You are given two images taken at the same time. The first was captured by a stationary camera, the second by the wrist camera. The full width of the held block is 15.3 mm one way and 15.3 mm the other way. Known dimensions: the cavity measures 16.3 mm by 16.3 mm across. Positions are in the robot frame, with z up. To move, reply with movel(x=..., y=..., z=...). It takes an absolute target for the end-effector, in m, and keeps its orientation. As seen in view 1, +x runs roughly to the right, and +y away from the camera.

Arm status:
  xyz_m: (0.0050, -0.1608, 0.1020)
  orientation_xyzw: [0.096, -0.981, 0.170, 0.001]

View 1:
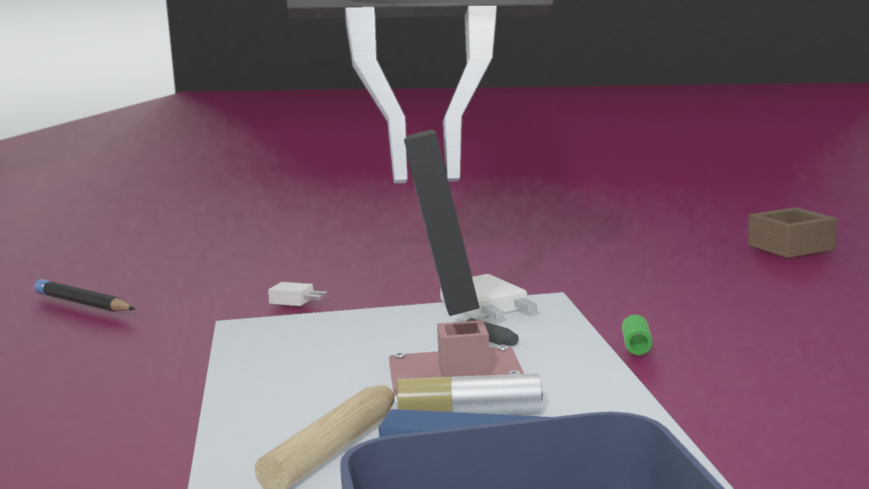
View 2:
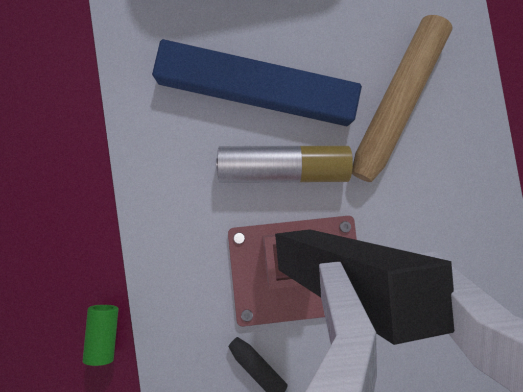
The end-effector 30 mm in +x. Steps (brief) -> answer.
Now at (0.0050, -0.1608, 0.1020)
Move by (0.0300, 0.0000, 0.0000)
x: 0.0050 + 0.0300 = 0.0350
y: -0.1608 + 0.0000 = -0.1608
z: 0.1020 + 0.0000 = 0.1020
Final answer: movel(x=0.0350, y=-0.1608, z=0.1020)
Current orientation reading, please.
[0.096, -0.981, 0.170, 0.001]
